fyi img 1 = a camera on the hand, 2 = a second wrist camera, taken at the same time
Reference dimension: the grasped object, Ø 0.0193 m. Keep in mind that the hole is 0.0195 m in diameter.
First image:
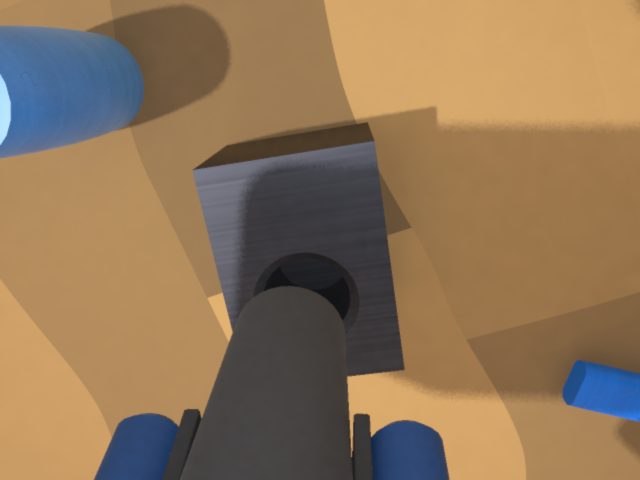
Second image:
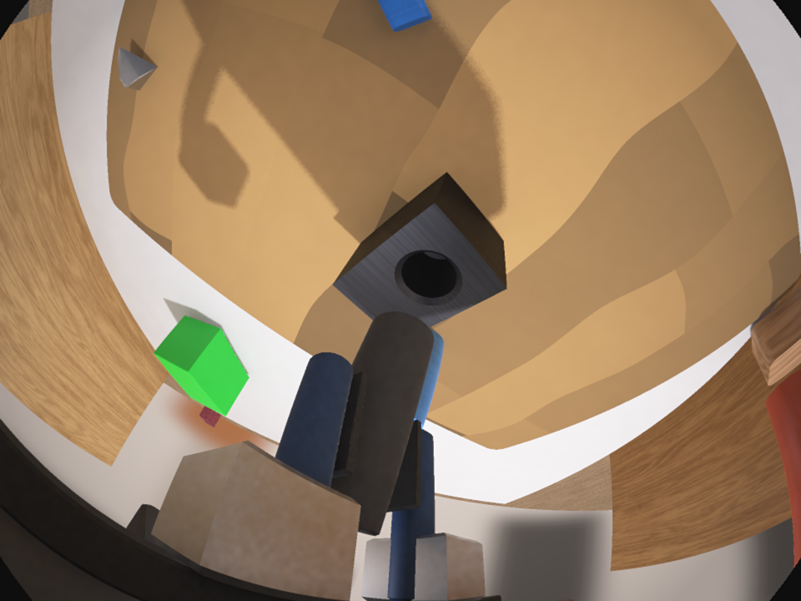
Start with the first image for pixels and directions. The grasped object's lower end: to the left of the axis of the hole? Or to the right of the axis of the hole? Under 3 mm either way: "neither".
neither
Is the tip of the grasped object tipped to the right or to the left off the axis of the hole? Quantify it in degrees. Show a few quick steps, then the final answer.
Tip at (289, 336)
30 mm back along its center line: (271, 463)
If it were straight, that would be at (264, 463)
The difference has a component of 6.6 px to the right
At about 8.37 px/mm, that's 6.6 / 8.37 = 0.8 mm
Its tail end leans asin(0.8 / 30) = 2° that way, so its tip points to the left
So: left, 2°
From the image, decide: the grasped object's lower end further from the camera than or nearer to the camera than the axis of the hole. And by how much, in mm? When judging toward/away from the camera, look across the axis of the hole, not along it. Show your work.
The first image: tip at (289, 336), hole at (306, 302)
The second image: tip at (401, 336), hole at (427, 279)
Let g be the gap along the axis, d the offset away from the first image's camera, and s the offset to the right in the first image
s ≈ -2.0 mm
In the first image it looks 6.3 mm out along the axis: 0.44 g + 0.9 d + 0.02 s = 6.3
In the second image it looks 17.9 mm out along the axis: 0.62 g - 0.45 d - 0.64 s = 17.9
Solving: g = 23.6 mm, d = -4.5 mm
So: nearer, 4.5 mm
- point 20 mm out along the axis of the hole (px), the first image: (298, 350)
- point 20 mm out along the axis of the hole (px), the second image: (415, 321)
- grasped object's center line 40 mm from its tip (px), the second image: (354, 465)
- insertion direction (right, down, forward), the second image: [0.24, -0.64, 0.73]
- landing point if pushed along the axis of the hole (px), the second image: (417, 286)
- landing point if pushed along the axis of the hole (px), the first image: (300, 282)
